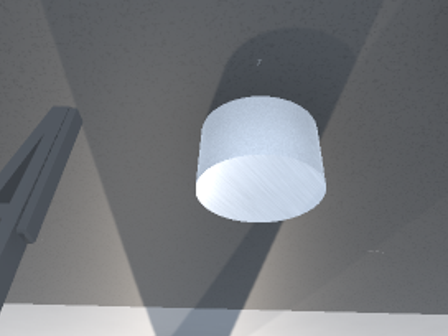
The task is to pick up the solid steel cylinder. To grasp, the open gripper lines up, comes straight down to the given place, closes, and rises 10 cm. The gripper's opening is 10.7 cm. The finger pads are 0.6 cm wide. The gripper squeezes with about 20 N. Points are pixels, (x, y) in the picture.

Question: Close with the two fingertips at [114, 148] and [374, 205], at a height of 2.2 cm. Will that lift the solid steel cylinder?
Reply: Yes
